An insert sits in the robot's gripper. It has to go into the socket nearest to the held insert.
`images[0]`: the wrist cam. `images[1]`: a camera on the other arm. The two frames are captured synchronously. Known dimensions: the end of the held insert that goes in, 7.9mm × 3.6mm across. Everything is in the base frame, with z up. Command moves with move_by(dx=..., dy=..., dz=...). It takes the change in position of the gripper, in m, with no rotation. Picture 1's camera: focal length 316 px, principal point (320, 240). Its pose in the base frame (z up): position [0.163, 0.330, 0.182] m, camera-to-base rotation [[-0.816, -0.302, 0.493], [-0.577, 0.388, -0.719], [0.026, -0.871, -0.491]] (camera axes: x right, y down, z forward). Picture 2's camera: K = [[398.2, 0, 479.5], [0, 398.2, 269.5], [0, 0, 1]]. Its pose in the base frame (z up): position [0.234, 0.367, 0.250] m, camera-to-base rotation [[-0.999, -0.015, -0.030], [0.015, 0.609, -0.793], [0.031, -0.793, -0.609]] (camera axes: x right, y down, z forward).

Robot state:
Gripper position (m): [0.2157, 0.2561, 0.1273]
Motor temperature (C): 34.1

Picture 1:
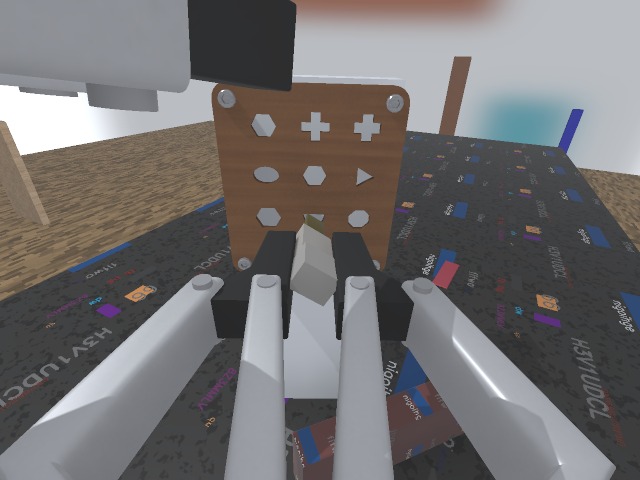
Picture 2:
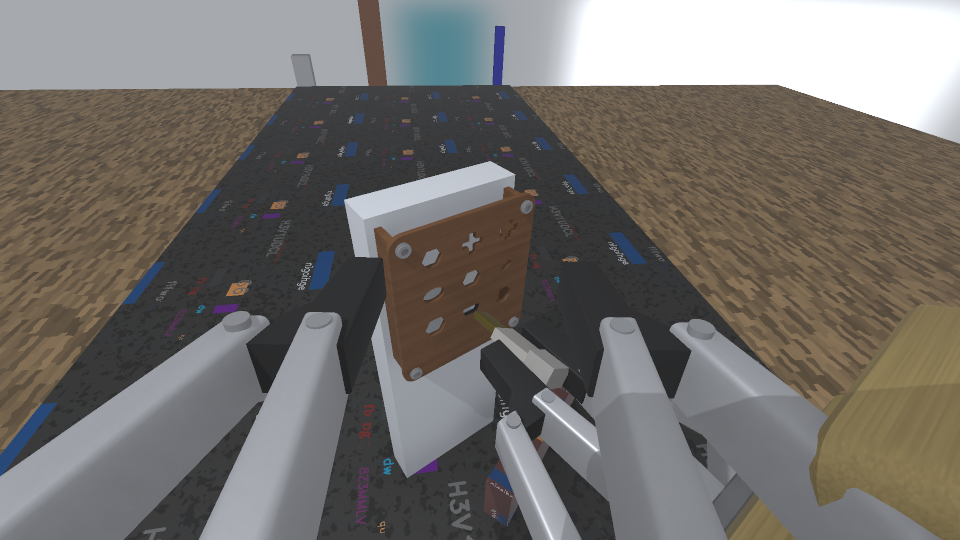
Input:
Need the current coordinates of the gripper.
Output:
[0.2157, 0.2561, 0.1273]

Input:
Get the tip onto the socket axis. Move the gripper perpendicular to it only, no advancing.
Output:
move_by(dx=-0.0001, dy=-0.0001, dz=-0.0021)
